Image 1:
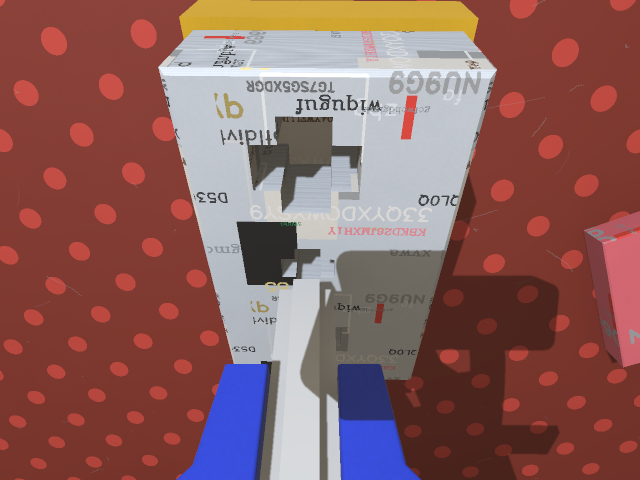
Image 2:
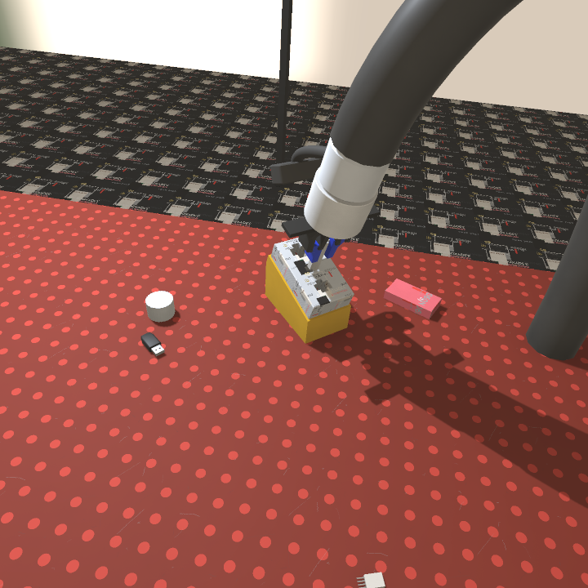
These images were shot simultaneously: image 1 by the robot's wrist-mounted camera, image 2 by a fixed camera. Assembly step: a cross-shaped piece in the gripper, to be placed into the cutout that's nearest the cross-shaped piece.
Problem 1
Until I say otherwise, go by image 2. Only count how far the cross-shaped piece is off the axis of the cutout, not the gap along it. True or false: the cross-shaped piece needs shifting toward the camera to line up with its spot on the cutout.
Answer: False
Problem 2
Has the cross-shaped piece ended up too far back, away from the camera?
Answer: No
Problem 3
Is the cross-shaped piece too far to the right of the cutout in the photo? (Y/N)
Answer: Y
